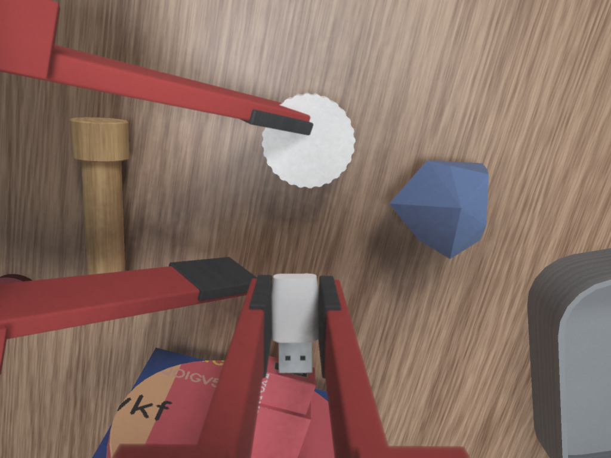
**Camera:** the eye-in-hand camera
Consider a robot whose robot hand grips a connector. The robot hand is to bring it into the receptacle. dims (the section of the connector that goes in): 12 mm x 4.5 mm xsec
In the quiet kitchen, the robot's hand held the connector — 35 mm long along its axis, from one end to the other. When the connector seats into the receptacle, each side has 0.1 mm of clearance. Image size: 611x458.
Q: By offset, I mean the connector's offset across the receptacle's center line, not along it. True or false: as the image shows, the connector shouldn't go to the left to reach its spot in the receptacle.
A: False
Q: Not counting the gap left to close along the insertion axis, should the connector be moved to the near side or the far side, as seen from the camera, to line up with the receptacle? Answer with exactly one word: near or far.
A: far
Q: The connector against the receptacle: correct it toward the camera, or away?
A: away
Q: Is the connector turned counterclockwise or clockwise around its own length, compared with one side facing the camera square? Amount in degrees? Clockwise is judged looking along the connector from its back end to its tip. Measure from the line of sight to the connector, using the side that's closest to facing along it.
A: 0°
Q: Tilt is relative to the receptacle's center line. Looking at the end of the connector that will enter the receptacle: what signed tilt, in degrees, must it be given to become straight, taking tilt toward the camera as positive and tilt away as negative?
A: -6°
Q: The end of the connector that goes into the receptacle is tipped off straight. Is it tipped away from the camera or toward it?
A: toward
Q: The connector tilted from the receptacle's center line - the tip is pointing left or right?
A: Right
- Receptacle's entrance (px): (291, 369)
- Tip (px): (295, 370)
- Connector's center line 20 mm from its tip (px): (295, 317)
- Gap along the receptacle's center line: 3.0 mm
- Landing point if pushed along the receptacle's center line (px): (293, 377)
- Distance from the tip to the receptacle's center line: 4.7 mm
